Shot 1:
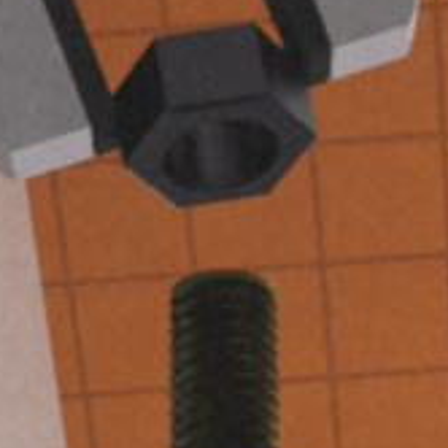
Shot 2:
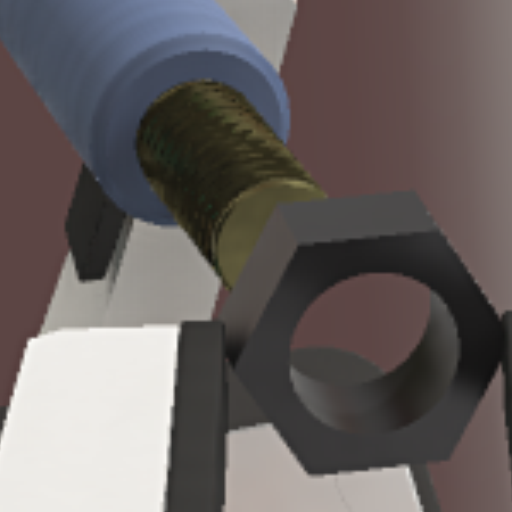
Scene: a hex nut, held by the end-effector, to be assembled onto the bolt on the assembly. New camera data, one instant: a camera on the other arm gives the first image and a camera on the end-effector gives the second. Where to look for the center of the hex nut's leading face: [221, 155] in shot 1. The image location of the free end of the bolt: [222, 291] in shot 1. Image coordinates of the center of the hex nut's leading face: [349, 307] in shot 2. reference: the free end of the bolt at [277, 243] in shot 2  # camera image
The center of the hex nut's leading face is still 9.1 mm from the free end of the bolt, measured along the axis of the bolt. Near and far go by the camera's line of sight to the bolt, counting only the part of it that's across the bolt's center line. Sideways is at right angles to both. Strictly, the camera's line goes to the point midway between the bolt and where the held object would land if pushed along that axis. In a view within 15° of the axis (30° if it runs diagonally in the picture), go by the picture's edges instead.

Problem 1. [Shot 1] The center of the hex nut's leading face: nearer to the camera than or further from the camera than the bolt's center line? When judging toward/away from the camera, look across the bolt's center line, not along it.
Further
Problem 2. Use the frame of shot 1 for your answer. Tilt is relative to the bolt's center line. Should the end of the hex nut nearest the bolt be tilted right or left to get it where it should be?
left
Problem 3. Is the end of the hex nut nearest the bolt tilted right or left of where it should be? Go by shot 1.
right
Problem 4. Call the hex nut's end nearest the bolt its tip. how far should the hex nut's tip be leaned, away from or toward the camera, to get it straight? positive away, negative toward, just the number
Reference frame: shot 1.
+6°
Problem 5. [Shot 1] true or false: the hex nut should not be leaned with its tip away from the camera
false
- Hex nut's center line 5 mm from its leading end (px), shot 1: [207, 83]
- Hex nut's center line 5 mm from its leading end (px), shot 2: [373, 353]
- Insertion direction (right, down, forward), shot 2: [-0.33, -0.35, 0.88]
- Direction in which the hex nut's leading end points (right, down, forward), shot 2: [-0.18, -0.27, 0.95]
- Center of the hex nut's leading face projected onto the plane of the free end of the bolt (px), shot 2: [277, 216]
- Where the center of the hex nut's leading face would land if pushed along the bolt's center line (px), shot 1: [223, 302]
